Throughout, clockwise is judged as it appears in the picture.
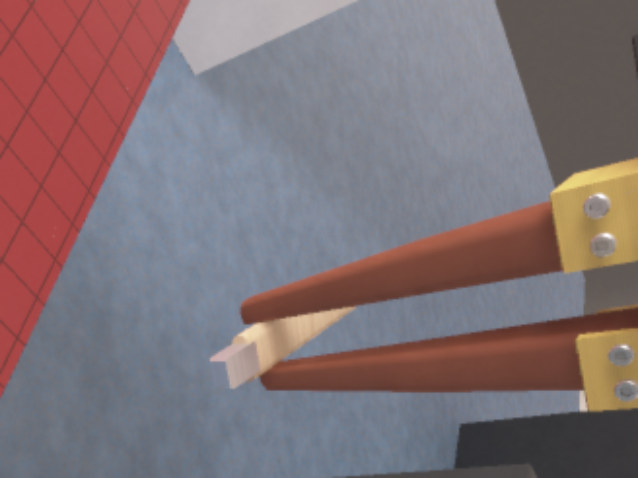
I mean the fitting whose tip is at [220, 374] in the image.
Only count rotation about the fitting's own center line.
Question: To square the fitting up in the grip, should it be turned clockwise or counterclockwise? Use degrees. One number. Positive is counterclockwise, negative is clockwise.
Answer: 8
